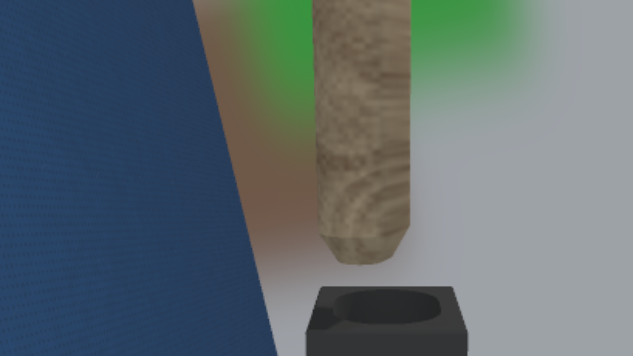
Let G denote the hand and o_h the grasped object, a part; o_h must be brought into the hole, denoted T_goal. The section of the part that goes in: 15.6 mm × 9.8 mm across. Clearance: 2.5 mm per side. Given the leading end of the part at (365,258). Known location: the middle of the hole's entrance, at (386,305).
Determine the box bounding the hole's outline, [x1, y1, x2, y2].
[332, 289, 441, 324]

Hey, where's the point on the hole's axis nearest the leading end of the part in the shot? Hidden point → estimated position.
(386,255)

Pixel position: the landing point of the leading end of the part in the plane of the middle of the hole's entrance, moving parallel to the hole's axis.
(366,308)

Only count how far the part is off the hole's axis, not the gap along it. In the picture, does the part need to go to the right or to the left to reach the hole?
It needs to go to the right.

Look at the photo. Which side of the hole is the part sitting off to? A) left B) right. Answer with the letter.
A

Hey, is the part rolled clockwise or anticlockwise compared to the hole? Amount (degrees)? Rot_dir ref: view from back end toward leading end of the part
clockwise, 22 degrees

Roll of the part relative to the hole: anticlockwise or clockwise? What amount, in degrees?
clockwise, 22 degrees

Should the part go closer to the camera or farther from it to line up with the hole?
Farther

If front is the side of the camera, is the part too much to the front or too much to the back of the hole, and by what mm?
Too much to the front, 1.9 mm.
